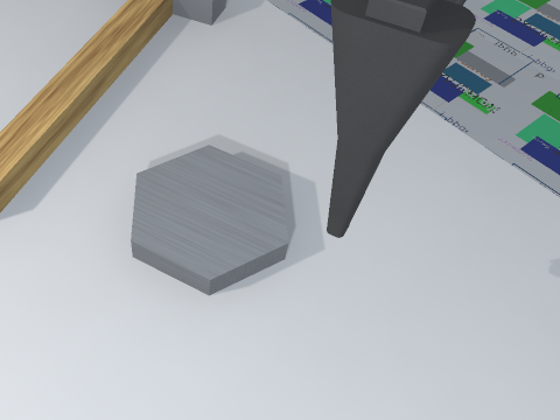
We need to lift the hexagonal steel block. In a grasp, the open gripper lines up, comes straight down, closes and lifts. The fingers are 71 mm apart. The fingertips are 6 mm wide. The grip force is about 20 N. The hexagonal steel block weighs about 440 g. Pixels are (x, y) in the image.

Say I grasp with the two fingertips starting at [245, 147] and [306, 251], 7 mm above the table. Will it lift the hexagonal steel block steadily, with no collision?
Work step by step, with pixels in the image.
Way in: clear.
The fingers overlap it by 5 mm from their tips.
They meet a corner or a slope.
That's too steep for friction to hold.
Answer: No.
